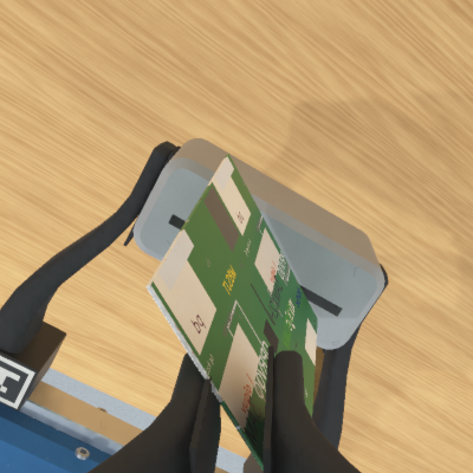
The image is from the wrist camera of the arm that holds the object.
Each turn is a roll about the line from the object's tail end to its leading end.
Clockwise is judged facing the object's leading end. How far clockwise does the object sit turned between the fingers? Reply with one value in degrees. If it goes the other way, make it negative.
27
